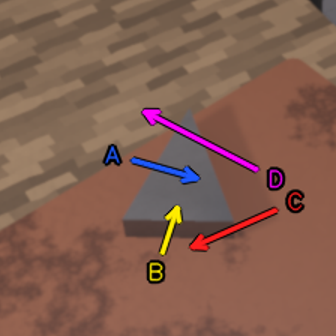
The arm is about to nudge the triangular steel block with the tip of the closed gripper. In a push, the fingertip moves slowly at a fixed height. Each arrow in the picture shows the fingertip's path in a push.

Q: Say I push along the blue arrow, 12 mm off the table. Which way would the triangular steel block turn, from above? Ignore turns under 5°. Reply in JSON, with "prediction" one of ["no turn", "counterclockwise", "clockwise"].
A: {"prediction": "clockwise"}
